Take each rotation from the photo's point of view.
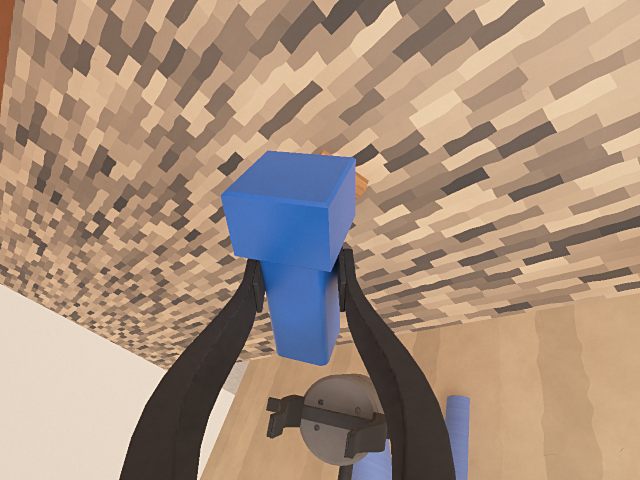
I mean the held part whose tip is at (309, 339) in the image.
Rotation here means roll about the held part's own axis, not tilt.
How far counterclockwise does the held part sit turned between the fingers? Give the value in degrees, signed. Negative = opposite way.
-18
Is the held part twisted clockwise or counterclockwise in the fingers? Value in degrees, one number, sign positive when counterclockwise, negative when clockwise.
-18
